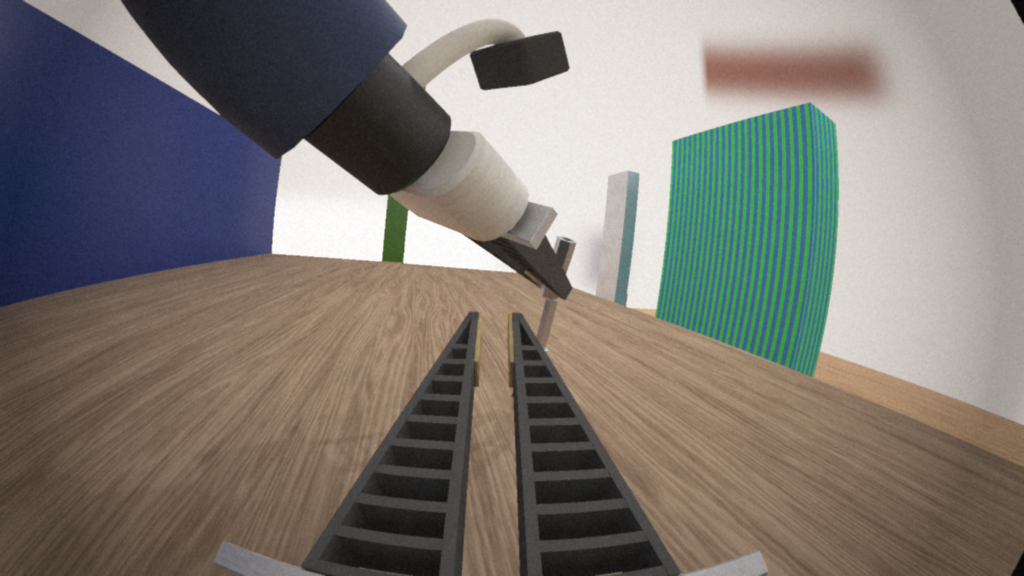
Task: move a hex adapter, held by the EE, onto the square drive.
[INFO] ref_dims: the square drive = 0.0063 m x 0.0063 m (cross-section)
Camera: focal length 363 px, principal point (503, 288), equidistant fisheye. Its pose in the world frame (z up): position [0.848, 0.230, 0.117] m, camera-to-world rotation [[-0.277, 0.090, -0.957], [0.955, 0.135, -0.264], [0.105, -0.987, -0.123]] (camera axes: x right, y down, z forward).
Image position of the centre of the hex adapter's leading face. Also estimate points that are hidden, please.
(548, 295)
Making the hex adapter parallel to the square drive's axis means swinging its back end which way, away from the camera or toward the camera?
Away
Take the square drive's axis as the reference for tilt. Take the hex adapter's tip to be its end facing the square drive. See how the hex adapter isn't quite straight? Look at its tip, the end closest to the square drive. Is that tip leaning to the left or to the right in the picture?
Left
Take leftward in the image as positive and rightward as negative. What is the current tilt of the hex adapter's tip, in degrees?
4°
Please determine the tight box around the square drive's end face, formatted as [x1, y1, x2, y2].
[546, 298, 557, 301]
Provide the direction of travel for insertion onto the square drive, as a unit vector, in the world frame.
[-0.13, -0.14, -0.98]
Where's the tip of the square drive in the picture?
(551, 300)
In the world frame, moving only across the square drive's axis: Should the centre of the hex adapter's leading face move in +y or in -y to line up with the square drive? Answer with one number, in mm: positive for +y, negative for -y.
+3
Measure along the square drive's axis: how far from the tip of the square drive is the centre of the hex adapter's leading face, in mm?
2 mm
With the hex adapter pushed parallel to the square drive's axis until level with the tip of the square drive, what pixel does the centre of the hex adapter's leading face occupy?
(548, 297)
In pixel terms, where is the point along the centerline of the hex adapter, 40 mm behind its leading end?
(566, 242)
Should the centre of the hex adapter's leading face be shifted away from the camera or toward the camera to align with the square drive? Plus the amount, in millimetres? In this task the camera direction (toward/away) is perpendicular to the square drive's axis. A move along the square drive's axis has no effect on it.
Unclear from this view: probably between 10 mm toward and 1 mm away. A closer look or another angle would help.
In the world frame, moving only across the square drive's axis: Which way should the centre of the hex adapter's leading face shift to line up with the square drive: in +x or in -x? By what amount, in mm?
Can't tell exactly from this view: probably between 6 mm -x and 4 mm +x. A closer look or another angle would help.
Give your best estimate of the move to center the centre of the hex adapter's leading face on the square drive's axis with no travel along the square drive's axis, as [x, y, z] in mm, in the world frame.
[2.8, 3.2, -0.8]
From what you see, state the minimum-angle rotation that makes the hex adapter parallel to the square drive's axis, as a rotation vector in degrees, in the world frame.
[5, -5, 0]
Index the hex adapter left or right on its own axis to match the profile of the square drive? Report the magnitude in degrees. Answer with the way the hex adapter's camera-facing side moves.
Left, 14°
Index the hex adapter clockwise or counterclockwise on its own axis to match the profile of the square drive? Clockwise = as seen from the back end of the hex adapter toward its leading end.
Clockwise
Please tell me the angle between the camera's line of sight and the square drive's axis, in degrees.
73°
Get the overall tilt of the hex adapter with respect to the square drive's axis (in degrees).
7°
